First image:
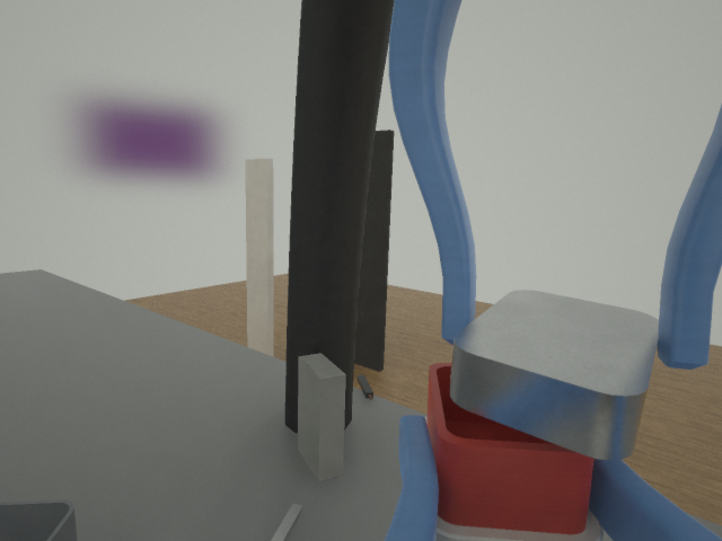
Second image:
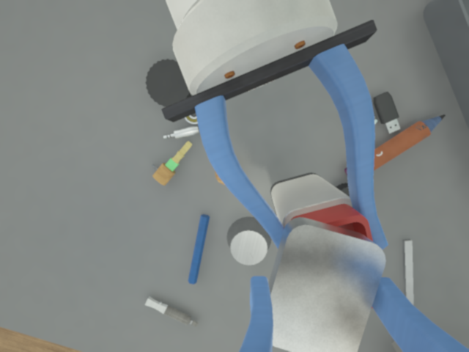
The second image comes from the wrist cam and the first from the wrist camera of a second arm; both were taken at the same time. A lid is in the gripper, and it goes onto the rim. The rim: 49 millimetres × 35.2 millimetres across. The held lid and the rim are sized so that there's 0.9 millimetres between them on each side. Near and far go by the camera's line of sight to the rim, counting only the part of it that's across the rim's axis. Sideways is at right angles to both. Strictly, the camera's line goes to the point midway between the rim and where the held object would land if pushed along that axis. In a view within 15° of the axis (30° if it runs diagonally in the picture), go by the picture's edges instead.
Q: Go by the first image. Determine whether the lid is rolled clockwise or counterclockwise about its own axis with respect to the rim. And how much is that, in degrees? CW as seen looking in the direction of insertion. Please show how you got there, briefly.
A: Across its leading end, its midline runs from x=481, y=358 to x=643, y=407
Matched to the rim, that would run from x=476, y=376 to x=634, y=385
So it's rolled about 31° clockwise
Answer: clockwise, 31°
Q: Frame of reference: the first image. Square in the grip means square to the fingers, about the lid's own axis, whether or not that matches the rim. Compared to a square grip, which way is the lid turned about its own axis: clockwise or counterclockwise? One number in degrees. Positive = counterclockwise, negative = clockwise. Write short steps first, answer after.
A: Across its leading end, its midline runs from x=481, y=358 to x=643, y=407
Square in the fingers, that would run from x=476, y=366 to x=642, y=397
So it's rolled about 14° clockwise
Answer: -14
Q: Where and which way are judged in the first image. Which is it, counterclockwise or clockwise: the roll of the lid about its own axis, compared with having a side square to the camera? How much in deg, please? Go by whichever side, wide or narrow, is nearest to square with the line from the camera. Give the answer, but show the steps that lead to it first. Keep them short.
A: Across its leading end, its midline runs from x=481, y=358 to x=643, y=407
Square to the camera, that would run from x=477, y=363 to x=643, y=400
So it's rolled about 10° clockwise
Answer: clockwise, 10°
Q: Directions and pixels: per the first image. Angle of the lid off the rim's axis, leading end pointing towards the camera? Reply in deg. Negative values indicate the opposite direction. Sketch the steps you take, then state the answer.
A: Leading end at x=554, y=380
10 mm back along its center line: x=559, y=346
If it were straight, that would be at x=557, y=345
The difference has a component of 1.3 px towards the camera
At about 1.21 px/mm, that's 1.3 / 1.21 = 1.1 mm
Its rear end leans asin(1.1 / 10) = 6° that way, so its leading end points away from the camera
Answer: -6
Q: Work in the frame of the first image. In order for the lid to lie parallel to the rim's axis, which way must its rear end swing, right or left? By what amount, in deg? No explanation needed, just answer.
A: left, 2°
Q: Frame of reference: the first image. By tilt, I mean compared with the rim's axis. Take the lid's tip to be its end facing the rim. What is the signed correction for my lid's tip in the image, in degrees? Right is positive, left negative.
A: 2°
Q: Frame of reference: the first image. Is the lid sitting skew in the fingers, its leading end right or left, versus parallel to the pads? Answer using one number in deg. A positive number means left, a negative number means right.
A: +5
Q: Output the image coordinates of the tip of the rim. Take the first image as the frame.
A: x=497, y=398
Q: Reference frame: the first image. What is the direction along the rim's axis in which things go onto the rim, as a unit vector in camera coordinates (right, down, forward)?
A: [-0.01, 0.98, 0.17]
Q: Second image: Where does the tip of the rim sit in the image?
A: x=340, y=268
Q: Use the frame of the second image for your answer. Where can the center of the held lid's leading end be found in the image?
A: x=314, y=280
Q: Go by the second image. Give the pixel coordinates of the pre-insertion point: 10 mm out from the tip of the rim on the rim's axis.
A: x=348, y=279
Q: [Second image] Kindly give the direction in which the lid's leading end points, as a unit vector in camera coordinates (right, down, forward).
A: [0.08, -0.07, 0.99]
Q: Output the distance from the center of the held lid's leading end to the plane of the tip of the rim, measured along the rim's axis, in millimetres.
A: 6.6 mm
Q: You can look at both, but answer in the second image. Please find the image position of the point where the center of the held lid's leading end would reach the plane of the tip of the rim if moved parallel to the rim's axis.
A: x=311, y=273
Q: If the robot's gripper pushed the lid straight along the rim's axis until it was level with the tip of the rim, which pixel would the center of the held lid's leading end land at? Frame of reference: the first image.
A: x=551, y=403
